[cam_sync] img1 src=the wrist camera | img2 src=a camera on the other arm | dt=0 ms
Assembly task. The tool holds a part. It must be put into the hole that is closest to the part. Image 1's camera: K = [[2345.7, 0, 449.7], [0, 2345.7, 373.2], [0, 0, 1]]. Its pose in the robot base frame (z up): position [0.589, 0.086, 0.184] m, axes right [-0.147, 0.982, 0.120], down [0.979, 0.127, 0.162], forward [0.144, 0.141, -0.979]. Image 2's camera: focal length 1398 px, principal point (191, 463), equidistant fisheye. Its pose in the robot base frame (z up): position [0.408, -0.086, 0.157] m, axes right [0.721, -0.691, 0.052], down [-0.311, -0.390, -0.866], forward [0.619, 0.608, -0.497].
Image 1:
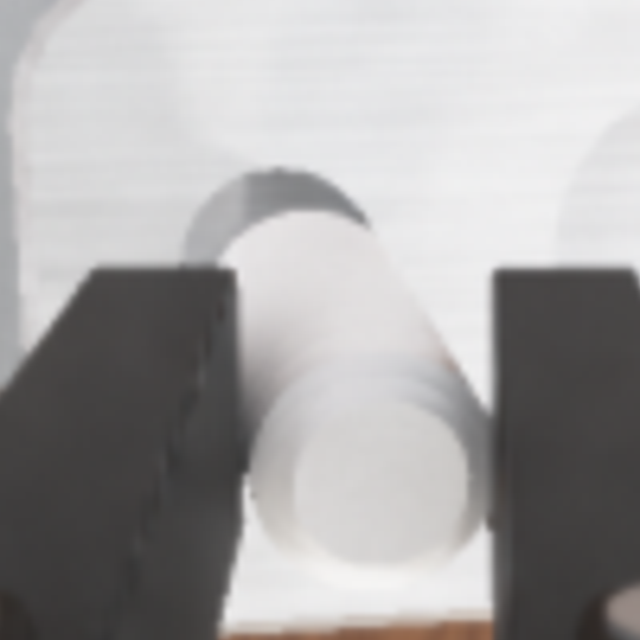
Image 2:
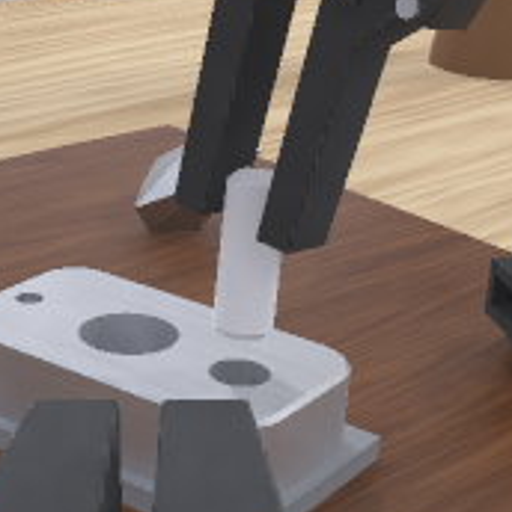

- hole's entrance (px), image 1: (280, 266)
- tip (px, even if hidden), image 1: (303, 301)
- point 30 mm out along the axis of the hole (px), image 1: (307, 330)
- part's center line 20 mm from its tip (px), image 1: (342, 393)
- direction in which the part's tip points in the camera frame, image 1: [-0.17, -0.29, 0.94]
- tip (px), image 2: (241, 334)
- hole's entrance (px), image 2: (239, 372)
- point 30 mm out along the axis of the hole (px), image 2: (249, 242)
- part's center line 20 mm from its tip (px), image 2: (251, 244)
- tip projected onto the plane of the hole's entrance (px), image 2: (239, 369)
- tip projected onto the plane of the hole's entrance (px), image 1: (296, 285)
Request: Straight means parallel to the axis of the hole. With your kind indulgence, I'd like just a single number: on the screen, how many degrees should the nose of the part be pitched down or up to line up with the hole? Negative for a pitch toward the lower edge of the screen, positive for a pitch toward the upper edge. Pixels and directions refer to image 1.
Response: -8°
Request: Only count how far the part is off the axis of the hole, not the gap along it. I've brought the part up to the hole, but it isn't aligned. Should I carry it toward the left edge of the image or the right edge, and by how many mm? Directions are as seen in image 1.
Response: The left edge, 1.1 mm
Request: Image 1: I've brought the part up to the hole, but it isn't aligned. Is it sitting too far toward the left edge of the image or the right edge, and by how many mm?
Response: The right edge, 1.1 mm
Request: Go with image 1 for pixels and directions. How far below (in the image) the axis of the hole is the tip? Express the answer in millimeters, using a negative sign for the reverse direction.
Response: 1.3
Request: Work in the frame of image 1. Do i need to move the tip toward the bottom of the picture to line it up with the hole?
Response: no
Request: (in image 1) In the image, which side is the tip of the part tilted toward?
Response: Left
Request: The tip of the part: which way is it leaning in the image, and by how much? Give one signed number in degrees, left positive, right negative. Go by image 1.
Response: 3°
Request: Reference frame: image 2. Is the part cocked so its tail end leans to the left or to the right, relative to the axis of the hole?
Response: right
